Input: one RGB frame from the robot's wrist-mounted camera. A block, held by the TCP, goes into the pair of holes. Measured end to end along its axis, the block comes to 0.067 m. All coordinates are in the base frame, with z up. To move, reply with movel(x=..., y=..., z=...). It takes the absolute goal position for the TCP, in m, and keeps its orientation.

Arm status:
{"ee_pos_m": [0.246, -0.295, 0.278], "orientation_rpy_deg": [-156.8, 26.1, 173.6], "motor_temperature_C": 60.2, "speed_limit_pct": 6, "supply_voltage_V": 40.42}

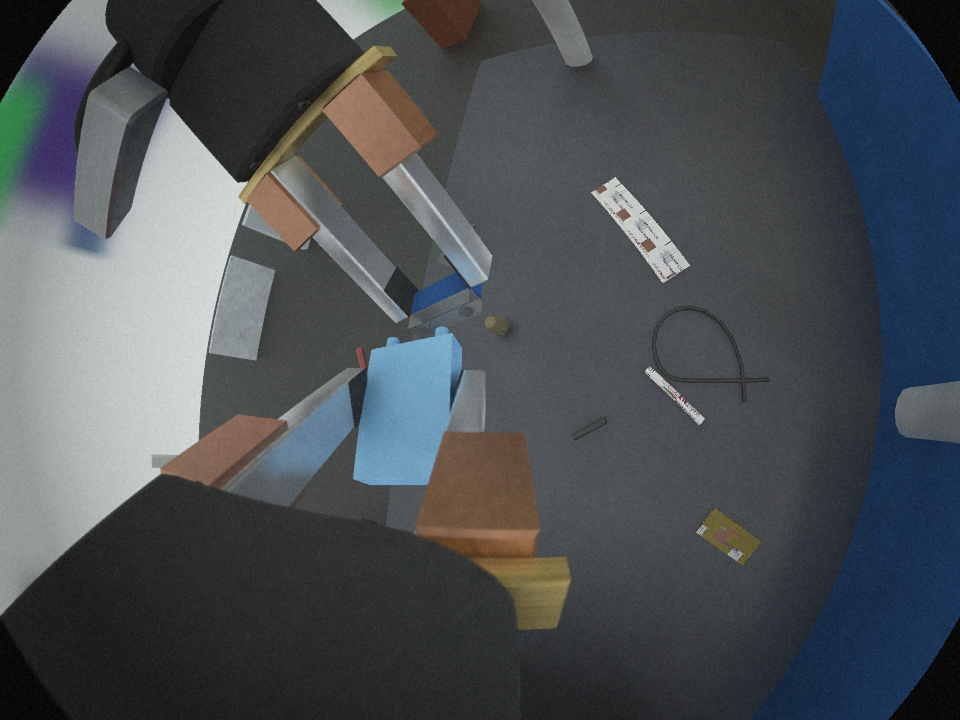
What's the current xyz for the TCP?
[0.246, -0.295, 0.278]
